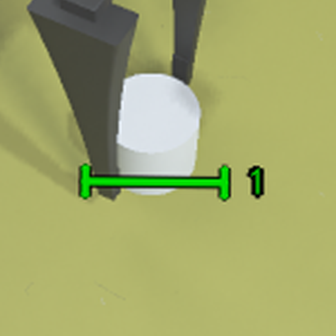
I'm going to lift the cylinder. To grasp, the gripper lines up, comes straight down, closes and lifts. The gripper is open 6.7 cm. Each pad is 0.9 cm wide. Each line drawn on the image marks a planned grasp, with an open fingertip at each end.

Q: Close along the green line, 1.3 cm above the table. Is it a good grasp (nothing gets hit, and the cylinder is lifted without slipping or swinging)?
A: No.
